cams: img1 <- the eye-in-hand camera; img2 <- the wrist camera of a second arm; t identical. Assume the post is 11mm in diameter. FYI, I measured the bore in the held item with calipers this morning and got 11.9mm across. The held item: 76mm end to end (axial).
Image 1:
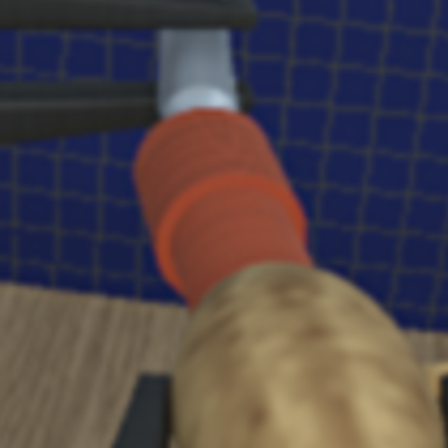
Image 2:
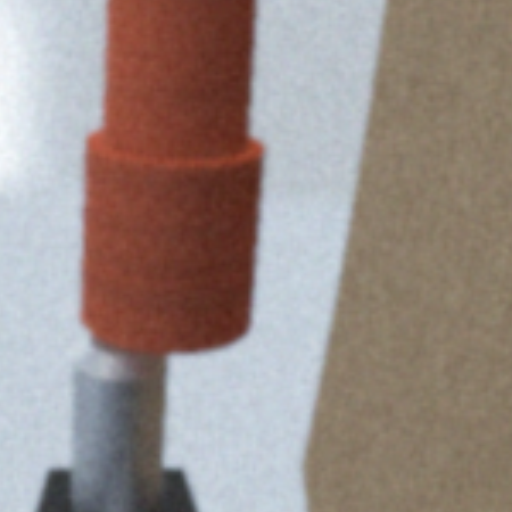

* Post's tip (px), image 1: [200, 129]
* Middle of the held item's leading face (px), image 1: [202, 167]
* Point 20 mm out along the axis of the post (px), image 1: [205, 193]
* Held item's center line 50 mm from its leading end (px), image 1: [285, 373]
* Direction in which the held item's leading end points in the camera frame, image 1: [-0.23, -0.31, 0.92]
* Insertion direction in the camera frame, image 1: [-0.08, -0.29, 0.95]
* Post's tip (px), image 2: [120, 338]
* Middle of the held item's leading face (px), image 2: [165, 321]
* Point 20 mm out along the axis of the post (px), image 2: [123, 175]
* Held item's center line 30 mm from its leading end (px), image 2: [179, 54]
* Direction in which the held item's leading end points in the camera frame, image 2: [-0.04, 0.98, 0.20]
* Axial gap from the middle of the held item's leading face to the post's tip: 2.1 mm
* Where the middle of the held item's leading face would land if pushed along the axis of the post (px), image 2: [164, 337]
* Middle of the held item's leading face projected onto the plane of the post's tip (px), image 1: [202, 161]
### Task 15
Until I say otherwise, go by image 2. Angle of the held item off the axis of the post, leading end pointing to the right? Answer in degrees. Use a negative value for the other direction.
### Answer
-1.1
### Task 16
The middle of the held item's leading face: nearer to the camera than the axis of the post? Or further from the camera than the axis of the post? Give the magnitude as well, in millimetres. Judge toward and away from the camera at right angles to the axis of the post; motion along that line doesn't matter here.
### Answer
Further, 0.6 mm
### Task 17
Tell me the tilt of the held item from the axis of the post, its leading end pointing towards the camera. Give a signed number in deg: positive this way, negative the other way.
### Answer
+8.4
